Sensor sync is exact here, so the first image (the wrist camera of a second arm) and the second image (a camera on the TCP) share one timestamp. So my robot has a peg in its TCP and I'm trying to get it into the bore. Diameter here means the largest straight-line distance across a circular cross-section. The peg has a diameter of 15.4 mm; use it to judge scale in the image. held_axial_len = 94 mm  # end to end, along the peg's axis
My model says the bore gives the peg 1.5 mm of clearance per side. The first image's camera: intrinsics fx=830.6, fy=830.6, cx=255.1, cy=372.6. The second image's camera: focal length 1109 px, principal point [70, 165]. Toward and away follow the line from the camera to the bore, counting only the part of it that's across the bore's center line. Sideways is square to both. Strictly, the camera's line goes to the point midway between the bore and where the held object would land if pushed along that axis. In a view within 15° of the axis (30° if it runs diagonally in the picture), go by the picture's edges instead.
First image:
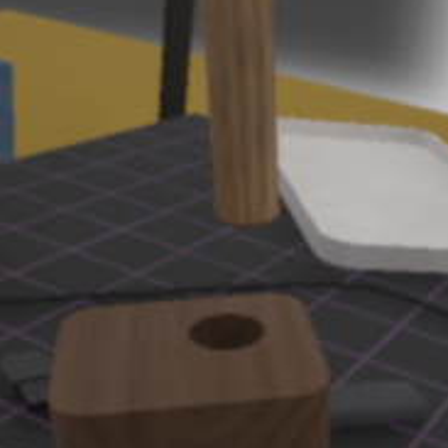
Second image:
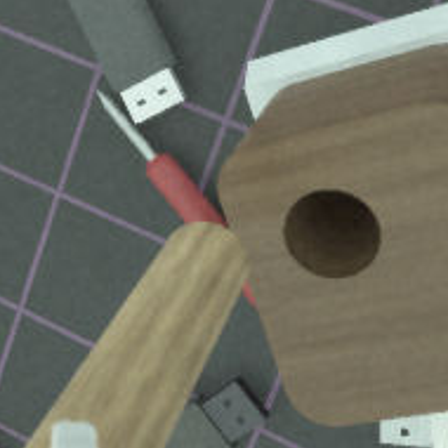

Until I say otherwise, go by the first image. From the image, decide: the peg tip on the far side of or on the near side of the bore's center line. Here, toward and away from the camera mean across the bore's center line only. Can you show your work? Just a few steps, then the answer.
The first image: tip at [248, 220], bore at [226, 331]
The second image: tip at [208, 257], bore at [331, 234]
Let g be the gap along the axis, d the offset away from the first image's camera, and s the offset to the right in the first image
s ≈ 6.6 mm
In the first image it looks 26.7 mm out along the axis: 0.88 g + 0.48 d - 0.01 s = 26.7
In the second image it looks -18.5 mm across the axis (right is positive): -0.86 d - 0.51 s = -18.5
Solving: g = 20.8 mm, d = 17.6 mm
Final answer: far side
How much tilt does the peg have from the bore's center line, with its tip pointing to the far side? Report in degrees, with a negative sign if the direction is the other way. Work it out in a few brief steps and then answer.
If it were straight, the peg would be seen about 69° from end-on
It's seen about 69° from end-on
Its rear end leans 69 - 69 = 0°
Final answer: 0
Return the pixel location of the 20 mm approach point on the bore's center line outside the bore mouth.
[222, 253]
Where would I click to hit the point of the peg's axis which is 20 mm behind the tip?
[244, 137]
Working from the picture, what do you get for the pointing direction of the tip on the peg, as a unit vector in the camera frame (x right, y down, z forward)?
[0.05, 0.85, 0.52]
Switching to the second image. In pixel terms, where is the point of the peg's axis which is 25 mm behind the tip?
[171, 320]
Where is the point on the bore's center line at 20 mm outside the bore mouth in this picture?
[315, 277]
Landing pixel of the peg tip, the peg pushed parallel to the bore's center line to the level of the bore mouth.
[234, 215]
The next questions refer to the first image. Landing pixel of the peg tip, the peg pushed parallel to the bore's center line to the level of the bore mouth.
[251, 297]
